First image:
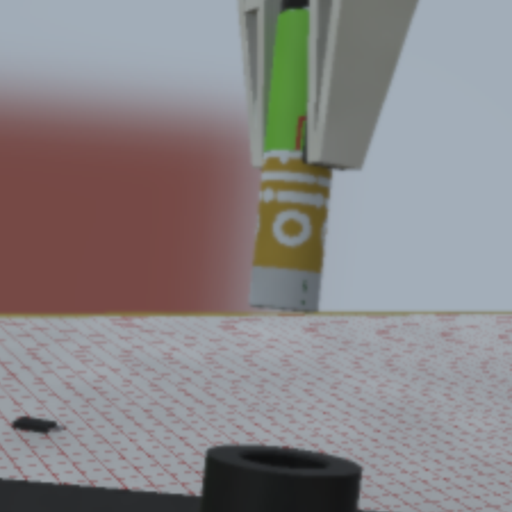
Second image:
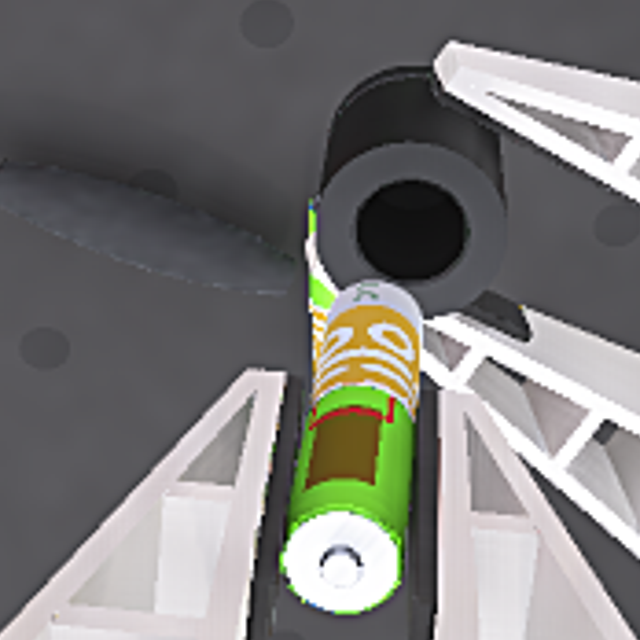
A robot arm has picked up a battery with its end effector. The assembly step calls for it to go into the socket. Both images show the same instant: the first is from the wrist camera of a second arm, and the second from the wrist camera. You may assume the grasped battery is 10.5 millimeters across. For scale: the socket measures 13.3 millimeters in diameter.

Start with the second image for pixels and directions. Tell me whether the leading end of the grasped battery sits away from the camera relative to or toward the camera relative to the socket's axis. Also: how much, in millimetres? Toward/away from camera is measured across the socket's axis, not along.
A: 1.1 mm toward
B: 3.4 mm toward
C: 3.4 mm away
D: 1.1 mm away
D

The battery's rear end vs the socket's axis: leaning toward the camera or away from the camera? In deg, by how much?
Toward, 0.1°

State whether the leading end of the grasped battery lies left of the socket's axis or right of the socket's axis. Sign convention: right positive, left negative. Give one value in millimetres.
-3.5

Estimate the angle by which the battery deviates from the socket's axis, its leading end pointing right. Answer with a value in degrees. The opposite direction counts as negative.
1.7
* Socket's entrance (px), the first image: (284, 459)
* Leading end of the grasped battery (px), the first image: (283, 310)
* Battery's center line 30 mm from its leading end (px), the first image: (303, 111)
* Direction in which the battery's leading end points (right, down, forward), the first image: [-0.10, 0.99, 0.01]
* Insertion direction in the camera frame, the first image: [-0.12, 0.99, 0.03]
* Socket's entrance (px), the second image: (410, 233)
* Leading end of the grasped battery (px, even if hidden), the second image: (375, 323)
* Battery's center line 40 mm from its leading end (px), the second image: (345, 535)
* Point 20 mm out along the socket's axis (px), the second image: (408, 308)
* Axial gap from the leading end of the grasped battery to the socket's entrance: 22.0 mm
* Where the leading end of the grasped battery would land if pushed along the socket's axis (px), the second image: (381, 240)
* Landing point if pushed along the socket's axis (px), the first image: (266, 454)
